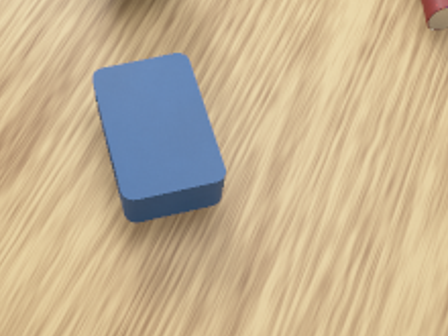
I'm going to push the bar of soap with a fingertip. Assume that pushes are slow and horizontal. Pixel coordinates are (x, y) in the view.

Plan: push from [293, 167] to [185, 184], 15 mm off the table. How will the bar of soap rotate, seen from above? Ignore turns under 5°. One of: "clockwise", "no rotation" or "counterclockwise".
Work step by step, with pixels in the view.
In the view, it goes mostly left.
The center of mass is at [157, 136].
The push's line passes below the center of mass.
Pushing left, below the center of mass, turns it clockwise.
Answer: clockwise
